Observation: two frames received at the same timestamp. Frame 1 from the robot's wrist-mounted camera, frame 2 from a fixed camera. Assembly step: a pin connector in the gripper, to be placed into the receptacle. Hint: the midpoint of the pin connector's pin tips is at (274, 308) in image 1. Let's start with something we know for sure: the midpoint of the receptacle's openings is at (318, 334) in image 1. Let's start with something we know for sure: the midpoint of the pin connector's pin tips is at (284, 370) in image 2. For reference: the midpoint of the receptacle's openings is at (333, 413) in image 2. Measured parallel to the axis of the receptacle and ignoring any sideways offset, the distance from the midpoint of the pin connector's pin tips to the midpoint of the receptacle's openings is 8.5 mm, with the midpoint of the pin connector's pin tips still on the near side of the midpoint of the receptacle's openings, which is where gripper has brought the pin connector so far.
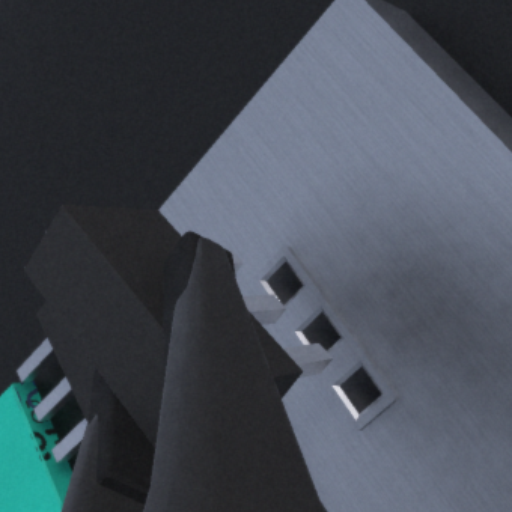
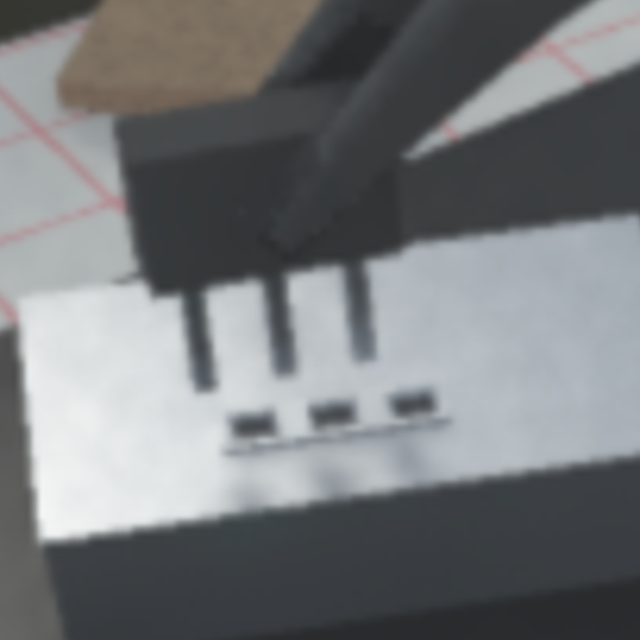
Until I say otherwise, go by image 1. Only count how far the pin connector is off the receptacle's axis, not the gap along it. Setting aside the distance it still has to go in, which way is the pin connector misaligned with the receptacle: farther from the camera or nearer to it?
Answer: Farther
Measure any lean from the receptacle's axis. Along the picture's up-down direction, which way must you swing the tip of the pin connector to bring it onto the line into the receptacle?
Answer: Downward
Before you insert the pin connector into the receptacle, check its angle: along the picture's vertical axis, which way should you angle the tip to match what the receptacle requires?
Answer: Down
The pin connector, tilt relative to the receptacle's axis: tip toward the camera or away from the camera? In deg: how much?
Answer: 1° away
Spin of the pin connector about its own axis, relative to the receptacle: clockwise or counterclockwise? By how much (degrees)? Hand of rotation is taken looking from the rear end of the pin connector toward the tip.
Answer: 8° counterclockwise
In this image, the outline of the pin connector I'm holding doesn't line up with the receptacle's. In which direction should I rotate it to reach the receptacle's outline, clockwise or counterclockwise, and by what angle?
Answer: Clockwise, 8°.
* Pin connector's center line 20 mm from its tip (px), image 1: (204, 315)
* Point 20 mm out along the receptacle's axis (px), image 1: (253, 340)
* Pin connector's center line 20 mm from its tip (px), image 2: (269, 254)
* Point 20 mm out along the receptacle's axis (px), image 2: (314, 300)
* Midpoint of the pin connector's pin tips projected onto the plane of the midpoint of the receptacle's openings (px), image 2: (292, 418)
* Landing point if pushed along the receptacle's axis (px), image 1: (301, 307)
